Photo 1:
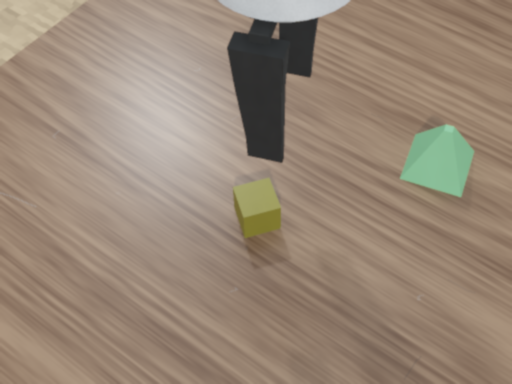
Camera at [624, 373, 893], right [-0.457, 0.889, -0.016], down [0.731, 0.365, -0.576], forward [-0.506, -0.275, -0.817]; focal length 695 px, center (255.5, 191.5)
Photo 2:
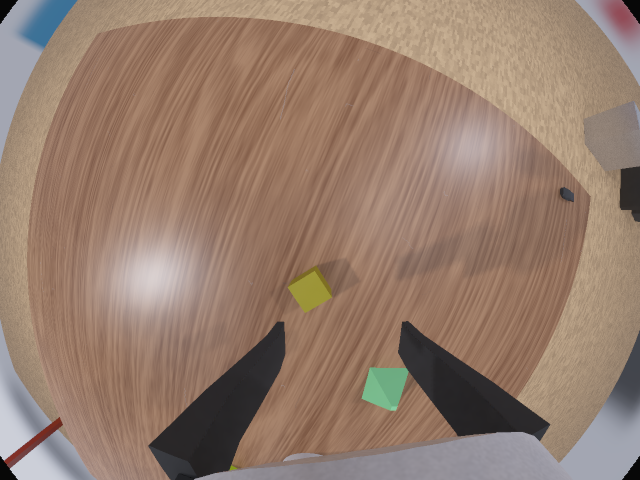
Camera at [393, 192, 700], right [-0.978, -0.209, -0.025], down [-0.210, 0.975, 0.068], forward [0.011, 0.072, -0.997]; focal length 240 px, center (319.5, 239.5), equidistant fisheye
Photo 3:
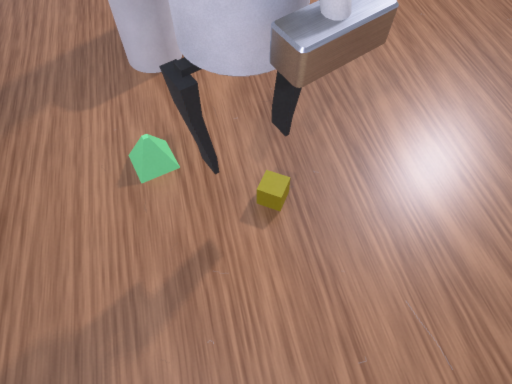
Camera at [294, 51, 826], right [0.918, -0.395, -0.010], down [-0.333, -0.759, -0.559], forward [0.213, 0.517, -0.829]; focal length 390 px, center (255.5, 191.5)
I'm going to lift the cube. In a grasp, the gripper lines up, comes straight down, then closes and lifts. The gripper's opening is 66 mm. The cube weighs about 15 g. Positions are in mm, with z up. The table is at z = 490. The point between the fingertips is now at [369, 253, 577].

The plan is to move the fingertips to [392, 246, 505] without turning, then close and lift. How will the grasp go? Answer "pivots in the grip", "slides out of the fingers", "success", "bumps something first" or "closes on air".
success

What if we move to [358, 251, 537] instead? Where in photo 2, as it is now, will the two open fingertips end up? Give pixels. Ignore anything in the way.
[309, 314] and [399, 313]

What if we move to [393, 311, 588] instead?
[234, 408] and [337, 417]
